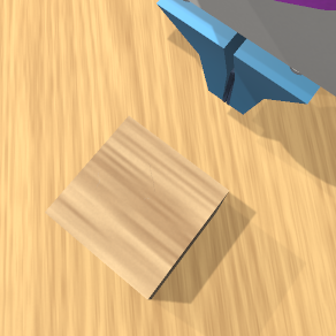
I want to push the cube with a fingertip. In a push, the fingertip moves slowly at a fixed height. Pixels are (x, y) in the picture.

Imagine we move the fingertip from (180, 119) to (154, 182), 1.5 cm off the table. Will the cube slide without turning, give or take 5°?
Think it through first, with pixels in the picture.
In the picture, it goes mostly down.
The center of mass is at (140, 212).
The push's line passes through the center of mass.
Pushing down, through the center of mass, slides it with almost no turn.
Answer: Yes.
